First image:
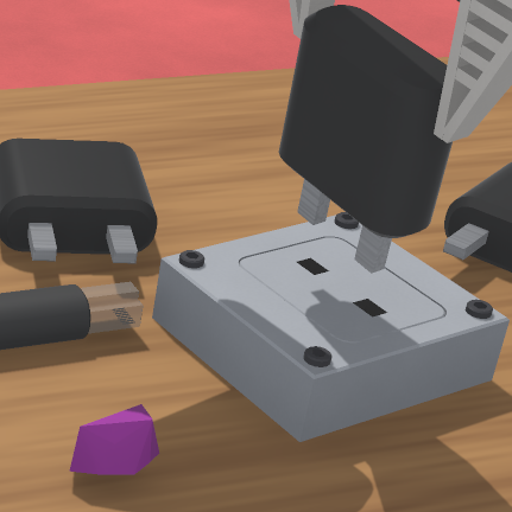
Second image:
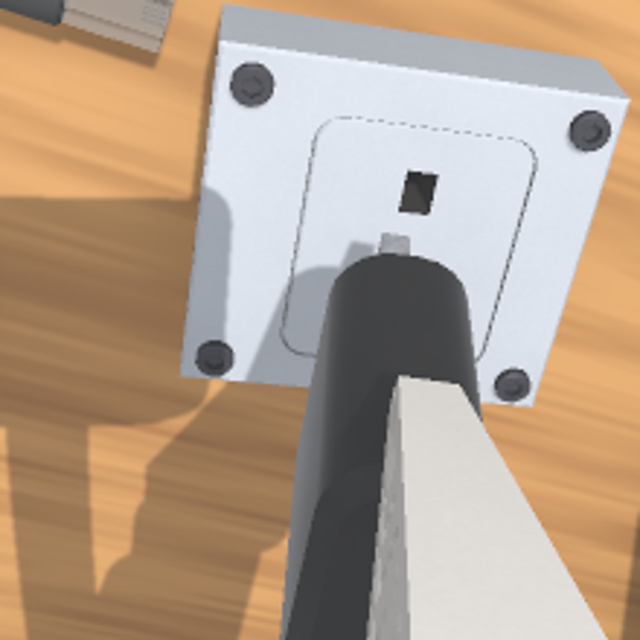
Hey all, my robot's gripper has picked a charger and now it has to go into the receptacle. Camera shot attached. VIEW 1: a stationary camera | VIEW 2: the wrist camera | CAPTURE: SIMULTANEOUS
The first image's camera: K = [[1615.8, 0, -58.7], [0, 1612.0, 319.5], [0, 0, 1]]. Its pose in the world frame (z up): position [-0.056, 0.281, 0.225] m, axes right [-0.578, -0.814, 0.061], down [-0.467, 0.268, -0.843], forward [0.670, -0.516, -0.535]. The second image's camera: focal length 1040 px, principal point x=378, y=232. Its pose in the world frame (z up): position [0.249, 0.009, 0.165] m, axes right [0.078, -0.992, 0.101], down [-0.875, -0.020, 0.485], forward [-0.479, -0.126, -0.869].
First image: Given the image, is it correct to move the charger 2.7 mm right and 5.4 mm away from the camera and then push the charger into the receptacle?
Not yet. Tilt the charger's back end 7° away from the camera, pivoting on its tip. Then make that move, and push it straight in.

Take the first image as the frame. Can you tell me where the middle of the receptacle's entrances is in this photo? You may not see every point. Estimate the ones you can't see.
x=340, y=286

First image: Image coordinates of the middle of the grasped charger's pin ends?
x=339, y=241

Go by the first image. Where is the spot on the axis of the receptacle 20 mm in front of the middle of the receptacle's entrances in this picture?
x=356, y=217

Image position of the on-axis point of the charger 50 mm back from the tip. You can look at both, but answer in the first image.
x=380, y=65

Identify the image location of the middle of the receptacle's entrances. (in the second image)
x=404, y=252

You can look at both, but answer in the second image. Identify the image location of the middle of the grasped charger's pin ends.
x=377, y=309

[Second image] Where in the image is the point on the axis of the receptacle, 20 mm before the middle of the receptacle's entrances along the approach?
x=421, y=321

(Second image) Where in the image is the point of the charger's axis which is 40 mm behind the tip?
x=377, y=516

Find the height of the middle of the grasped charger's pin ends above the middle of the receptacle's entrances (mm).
15.4 mm

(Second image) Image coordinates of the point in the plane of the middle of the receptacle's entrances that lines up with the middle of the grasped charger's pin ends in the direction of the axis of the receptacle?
x=368, y=257

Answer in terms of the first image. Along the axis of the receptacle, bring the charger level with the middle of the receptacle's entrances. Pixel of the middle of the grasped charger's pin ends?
x=327, y=294

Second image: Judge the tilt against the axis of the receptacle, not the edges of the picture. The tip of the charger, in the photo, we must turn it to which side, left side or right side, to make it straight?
left

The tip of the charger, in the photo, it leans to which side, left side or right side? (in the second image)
right
